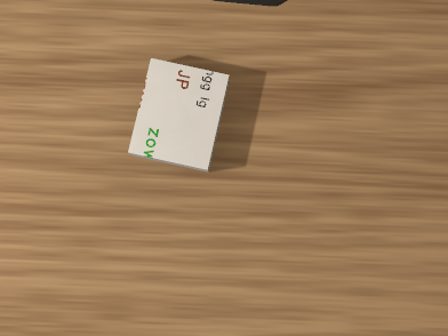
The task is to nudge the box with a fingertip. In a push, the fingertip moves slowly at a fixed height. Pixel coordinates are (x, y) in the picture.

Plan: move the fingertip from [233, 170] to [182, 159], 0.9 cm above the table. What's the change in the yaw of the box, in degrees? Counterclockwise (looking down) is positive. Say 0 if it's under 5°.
-22
